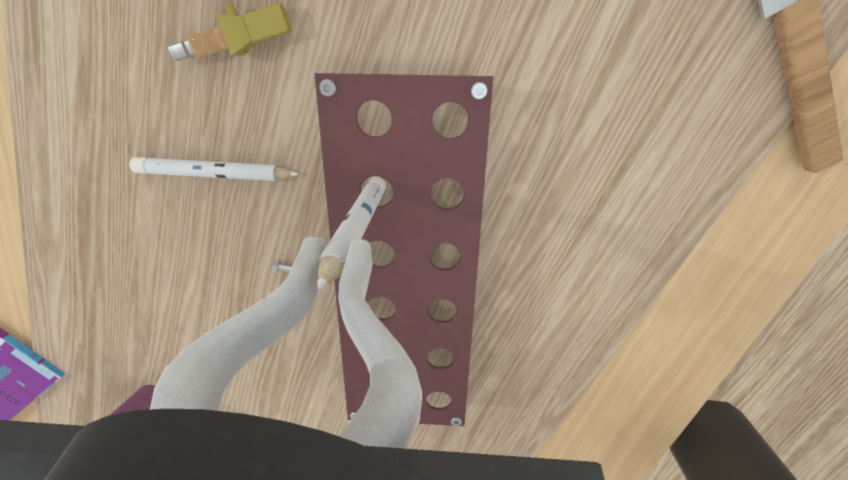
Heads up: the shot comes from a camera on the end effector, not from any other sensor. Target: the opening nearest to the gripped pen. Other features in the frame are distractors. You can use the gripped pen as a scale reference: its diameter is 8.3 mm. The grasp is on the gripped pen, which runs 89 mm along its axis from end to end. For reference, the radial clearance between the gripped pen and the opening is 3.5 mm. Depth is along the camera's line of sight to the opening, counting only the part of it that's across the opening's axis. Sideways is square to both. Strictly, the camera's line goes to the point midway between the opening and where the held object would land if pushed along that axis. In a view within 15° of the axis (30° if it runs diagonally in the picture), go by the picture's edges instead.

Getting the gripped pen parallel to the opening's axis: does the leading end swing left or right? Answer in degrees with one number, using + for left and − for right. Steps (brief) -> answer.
Leading end at x=377, y=185
50 mm back along its center line: x=352, y=228
If it were straight, that would be at x=354, y=228
The difference has a component of 1.5 px left
At about 2.92 px/mm, that's 1.5 / 2.92 = 0.5 mm
Its rear end leans asin(0.5 / 50) = 1° that way, so its leading end points right
=> 1
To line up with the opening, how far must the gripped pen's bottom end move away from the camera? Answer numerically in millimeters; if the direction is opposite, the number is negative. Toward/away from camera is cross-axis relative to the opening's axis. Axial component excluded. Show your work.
Leading end at x=377, y=185, opening at x=376, y=192
Gap along the axis ≈ 0.3 mm
Pushed straight in, it lands at x=377, y=184
Its miss has a component of 7.1 px closer to the camera
Scale that way ≈ 2.02 px/mm
Offset = 7.1 / 2.02 = 3.5 mm
=> 3.5
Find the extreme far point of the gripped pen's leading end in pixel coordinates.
x=374, y=190
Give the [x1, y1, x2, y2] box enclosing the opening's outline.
[360, 176, 392, 207]
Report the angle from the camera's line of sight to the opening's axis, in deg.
21°
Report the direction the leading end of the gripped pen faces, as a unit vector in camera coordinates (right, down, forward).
[0.06, -0.43, 0.90]
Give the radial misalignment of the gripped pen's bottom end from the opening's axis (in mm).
3.7 mm
